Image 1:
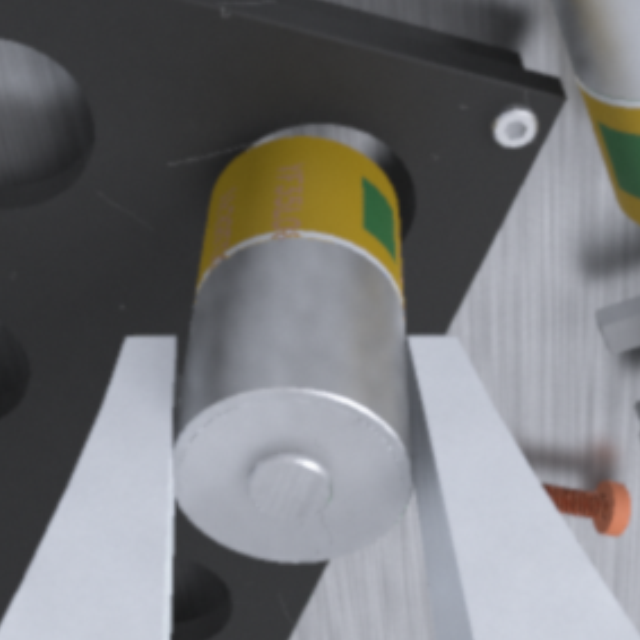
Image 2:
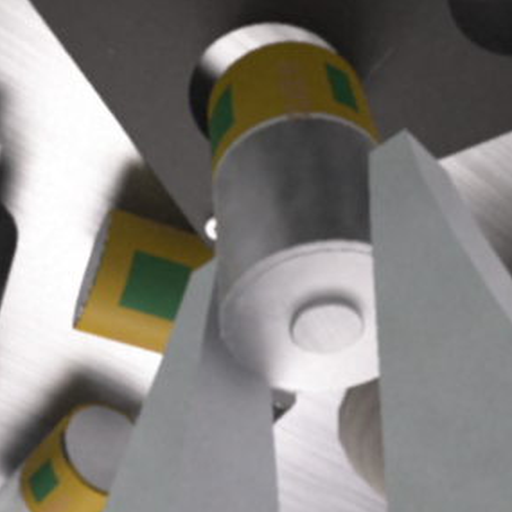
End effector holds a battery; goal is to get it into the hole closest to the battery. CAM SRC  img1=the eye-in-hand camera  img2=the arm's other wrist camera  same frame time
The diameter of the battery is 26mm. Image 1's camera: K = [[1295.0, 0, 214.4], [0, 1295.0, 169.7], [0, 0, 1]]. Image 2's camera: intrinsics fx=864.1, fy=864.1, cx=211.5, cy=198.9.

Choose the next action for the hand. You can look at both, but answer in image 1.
Swing the battery's rear end 3.1° to the right and 2.0° further from the camera, pivoting on its leading end. Move the battery 0.20 cm to the right and 0.18 cm further from the camera. Then guide it straight in.
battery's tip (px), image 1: [303, 214]
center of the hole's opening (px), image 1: [317, 207]
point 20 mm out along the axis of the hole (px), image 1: [322, 298]
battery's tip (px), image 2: [285, 109]
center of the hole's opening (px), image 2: [268, 97]
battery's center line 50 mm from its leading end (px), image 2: [326, 323]
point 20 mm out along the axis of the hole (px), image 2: [271, 166]
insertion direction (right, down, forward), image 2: [0.03, -0.62, 0.78]
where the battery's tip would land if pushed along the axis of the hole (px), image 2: [284, 96]
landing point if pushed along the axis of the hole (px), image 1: [302, 197]
